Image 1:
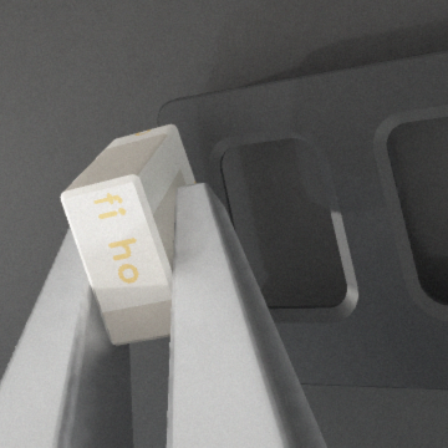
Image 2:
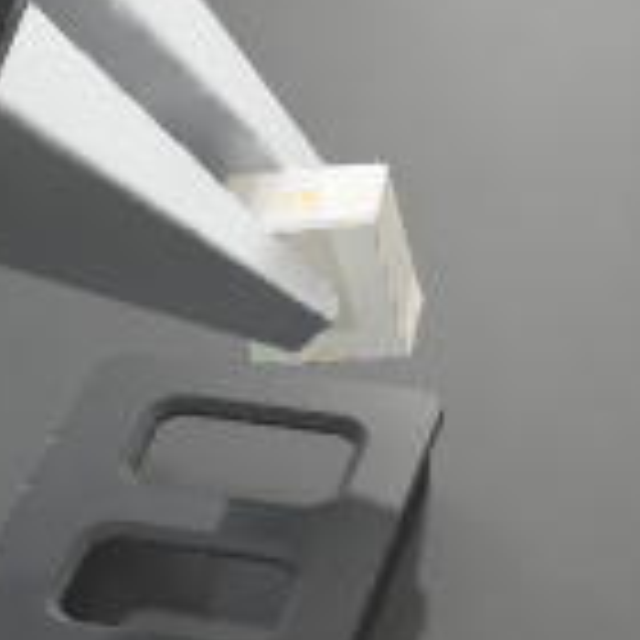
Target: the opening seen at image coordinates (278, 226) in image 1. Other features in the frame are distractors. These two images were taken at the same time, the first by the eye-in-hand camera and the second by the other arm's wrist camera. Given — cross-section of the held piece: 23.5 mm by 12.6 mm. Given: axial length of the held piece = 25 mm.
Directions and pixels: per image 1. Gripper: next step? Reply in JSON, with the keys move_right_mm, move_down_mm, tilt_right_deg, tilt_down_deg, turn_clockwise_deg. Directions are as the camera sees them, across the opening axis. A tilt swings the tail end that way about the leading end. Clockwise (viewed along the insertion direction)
{"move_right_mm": 17.6, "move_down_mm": 6.5, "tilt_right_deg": -12, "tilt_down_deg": -7, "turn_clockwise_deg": 4}
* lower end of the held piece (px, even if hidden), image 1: [165, 192]
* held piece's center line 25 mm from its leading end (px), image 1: [123, 264]
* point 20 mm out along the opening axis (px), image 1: [243, 265]
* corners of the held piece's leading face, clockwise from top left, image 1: [117, 142], [173, 126], [213, 244], [156, 256]
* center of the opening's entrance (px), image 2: [243, 450]
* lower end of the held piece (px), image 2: [338, 334]
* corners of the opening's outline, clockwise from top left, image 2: [164, 399], [361, 425], [327, 503], [123, 474]
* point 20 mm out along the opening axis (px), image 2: [235, 331]
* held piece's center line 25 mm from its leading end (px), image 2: [296, 196]
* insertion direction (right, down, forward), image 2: [0.03, 0.72, 0.69]
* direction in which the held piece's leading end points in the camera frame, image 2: [0.23, 0.61, 0.76]
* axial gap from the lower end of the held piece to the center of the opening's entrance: 0.0108 m
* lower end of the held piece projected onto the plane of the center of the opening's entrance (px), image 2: [340, 397]
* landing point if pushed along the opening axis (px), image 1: [189, 178]

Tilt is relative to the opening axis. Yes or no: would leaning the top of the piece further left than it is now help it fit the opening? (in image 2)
no
